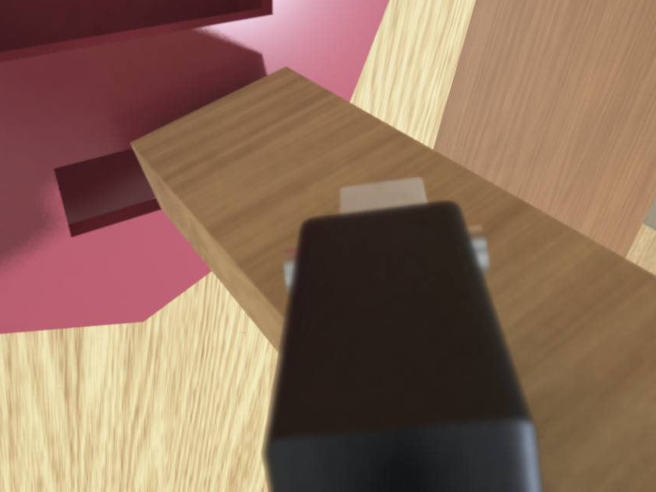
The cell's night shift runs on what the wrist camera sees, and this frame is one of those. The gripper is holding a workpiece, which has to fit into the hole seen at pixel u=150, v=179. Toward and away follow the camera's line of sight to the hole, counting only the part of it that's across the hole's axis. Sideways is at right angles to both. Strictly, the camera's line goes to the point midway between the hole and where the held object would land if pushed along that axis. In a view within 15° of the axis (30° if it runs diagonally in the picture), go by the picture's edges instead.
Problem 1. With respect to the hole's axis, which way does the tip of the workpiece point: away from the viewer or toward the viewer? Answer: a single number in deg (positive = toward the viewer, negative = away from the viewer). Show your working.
Tip at [223, 136]
50 mm back along its center line: [351, 243]
If it were straight, that would be at [349, 256]
The difference has a component of 8.3 px toward the viewer
At about 3.64 px/mm, that's 8.3 / 3.64 = 2.3 mm
Its back end leans asin(2.3 / 50) = 3° that way, so its tip points away from the viewer
Answer: -3
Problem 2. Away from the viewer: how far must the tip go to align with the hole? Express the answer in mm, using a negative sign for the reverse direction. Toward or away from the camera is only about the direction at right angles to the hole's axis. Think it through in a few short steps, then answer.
Tip at [223, 136], hole at [150, 179]
Gap along the axis ≈ 7.4 mm
Pushed straight in, it lands at [210, 123]
Its miss has a component of 3.6 px toward the viewer
Scale that way ≈ 3.57 px/mm
Offset = 3.6 / 3.57 = 1.0 mm
Answer: 1.0
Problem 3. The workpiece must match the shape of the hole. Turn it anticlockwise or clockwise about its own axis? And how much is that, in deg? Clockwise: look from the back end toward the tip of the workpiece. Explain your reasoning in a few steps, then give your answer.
Across its tip, its midline runs from [146, 176] to [294, 100]
Matched to the hole, that would run from [140, 159] to [297, 116]
So it's rolled about 13° anticlockwise
Answer: 13° clockwise
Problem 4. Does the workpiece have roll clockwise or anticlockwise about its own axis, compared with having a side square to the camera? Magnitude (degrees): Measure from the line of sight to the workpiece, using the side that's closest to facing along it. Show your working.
Across its tip, its midline runs from [146, 176] to [294, 100]
Square to the camera, that would run from [168, 202] to [279, 71]
So it's rolled about 26° clockwise
Answer: 26° clockwise
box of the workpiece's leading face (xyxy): [130, 66, 303, 207]
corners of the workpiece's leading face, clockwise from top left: [130, 142], [286, 66], [303, 131], [160, 207]
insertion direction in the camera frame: [-0.55, -0.48, 0.69]
